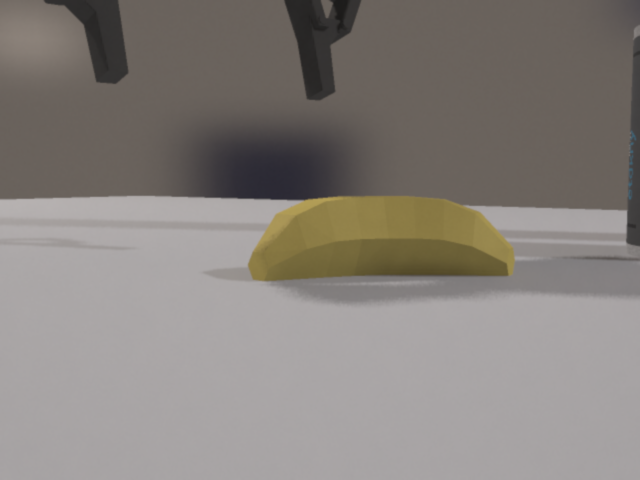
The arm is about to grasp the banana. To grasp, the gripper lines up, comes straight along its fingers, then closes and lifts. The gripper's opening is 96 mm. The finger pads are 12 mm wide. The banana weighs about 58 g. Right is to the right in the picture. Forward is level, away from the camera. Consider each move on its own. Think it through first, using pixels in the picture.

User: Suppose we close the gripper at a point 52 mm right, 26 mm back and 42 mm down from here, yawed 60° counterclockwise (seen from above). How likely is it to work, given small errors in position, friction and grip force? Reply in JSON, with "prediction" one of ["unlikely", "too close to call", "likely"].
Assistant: Open fingertips: (330, 184) and (380, 188)
Their height above the table: 35 mm
Way in: clear.
Between the pads: nothing. They close 3 mm short of it.
Answer: {"prediction": "unlikely"}

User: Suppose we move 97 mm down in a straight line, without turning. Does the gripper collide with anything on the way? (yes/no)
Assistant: Path of the gripper's tip: (227, 87) to (230, 310)
Height above the table: 77 mm to -20 mm
After 76 mm, a finger hits the table at (318, 255).
Answer: yes

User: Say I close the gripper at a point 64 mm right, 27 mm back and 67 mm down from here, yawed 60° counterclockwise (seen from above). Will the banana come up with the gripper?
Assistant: Open fingertips: (355, 239) and (413, 263)
Their height above the table: 9 mm
Way in: clear.
The fingers overlap it by 23 mm from their tips.
Width at the pads: 34 mm
Once gripped, the pads press on it head-on.
Weight: about 58 g
Center of mass: (380, 238)
The pads can hold that.
Answer: Yes
